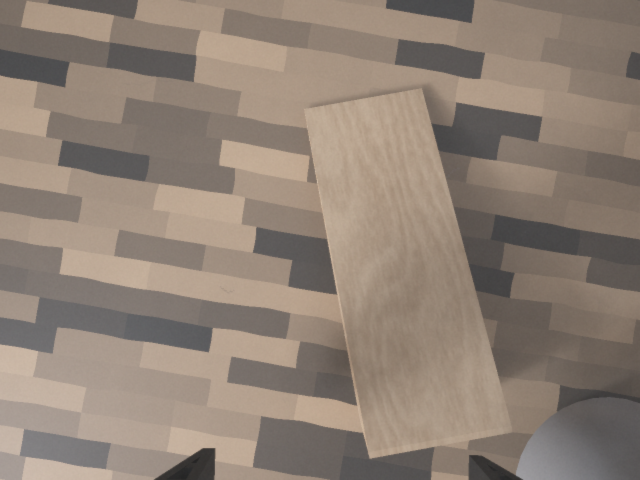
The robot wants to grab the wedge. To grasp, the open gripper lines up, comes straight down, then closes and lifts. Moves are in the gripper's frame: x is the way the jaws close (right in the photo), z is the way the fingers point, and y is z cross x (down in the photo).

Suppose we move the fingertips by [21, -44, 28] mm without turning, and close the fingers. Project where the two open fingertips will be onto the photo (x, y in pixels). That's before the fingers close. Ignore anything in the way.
[292, 312] and [507, 318]

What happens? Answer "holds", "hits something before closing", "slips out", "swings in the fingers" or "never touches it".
holds
